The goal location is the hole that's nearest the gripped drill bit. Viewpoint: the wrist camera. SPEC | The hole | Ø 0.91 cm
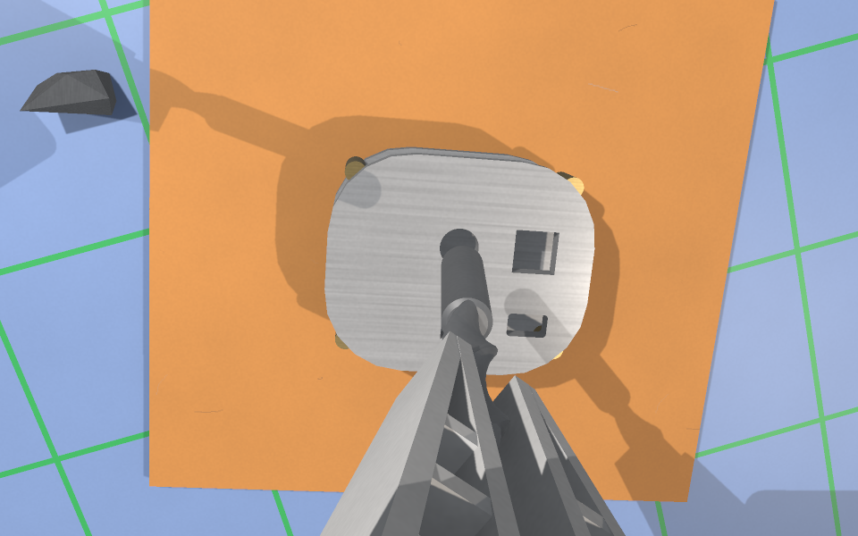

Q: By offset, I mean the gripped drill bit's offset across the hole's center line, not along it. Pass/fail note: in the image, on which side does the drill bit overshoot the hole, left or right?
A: Left
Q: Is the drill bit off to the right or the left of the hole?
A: It's off to the left.
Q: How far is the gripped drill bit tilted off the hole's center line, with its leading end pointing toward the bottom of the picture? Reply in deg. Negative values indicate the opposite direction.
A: -4.3
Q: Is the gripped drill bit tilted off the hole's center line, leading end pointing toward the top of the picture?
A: Yes
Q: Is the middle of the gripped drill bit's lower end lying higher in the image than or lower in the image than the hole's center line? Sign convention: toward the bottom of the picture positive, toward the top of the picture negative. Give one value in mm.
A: -3.0
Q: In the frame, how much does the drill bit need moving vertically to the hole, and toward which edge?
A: 3.0 mm, toward the bottom edge
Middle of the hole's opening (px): [459, 247]
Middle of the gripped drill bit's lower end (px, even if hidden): [462, 264]
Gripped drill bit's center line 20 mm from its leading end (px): [465, 300]
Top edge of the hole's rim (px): [459, 228]
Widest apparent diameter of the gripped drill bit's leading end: 33 px
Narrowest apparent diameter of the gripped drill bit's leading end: 32 px
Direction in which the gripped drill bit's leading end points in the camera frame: [0.02, -0.30, 0.95]
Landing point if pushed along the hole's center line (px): [445, 235]
